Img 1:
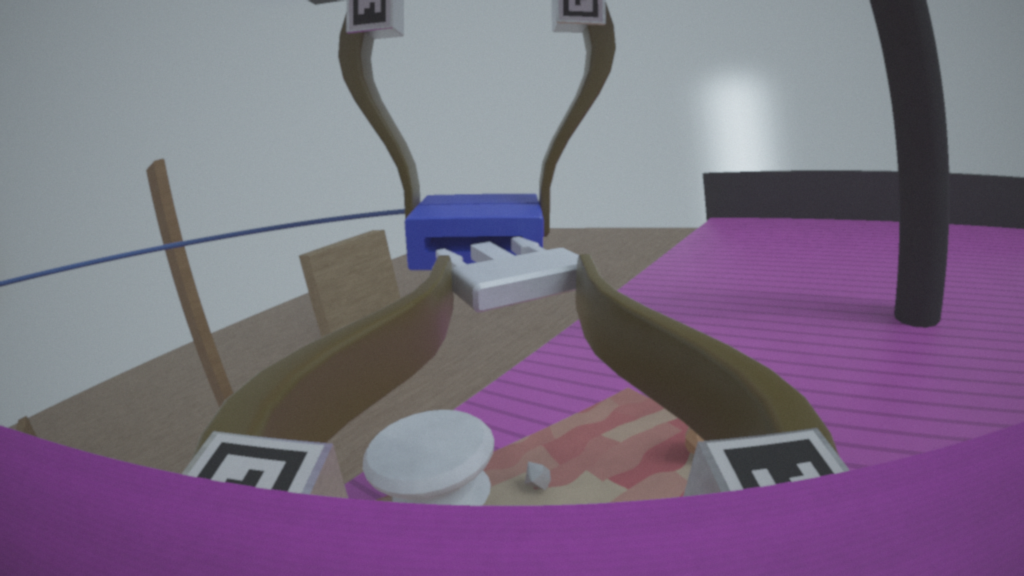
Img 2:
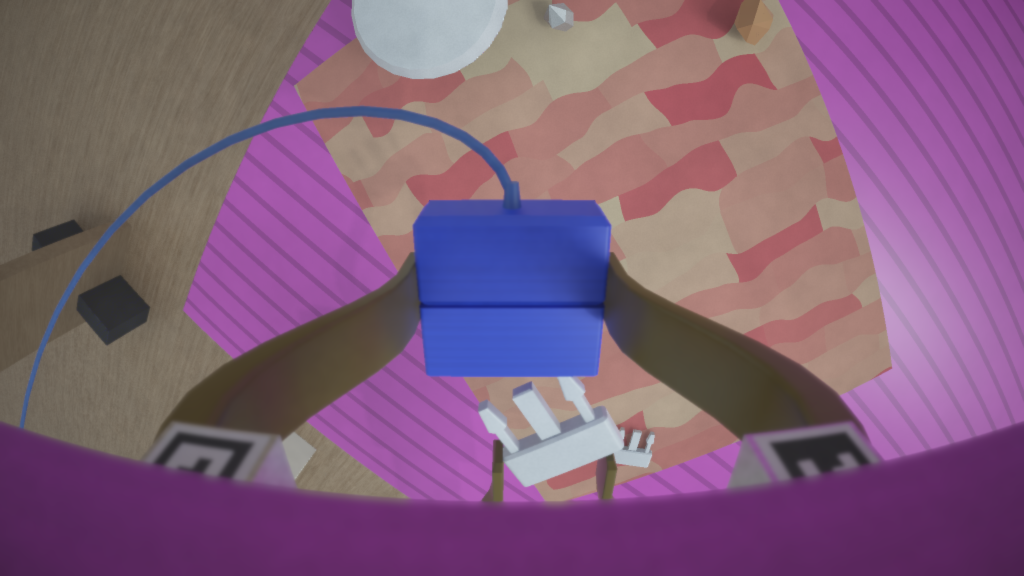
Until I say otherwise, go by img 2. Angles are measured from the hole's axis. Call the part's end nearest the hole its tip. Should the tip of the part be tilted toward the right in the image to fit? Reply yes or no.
yes
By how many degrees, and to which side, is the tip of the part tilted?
29.0° to the left
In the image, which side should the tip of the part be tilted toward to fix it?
Right
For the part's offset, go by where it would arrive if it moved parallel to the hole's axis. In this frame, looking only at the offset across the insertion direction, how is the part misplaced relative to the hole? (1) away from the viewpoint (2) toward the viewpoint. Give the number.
2
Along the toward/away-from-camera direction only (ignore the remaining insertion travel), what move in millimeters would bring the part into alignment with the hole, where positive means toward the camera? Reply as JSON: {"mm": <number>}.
{"mm": -0.9}
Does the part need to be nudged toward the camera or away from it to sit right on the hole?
Away from it
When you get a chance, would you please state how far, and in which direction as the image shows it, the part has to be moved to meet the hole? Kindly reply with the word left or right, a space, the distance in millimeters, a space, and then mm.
left 2.7 mm
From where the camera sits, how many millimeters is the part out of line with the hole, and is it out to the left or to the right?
2.7 mm, to the right
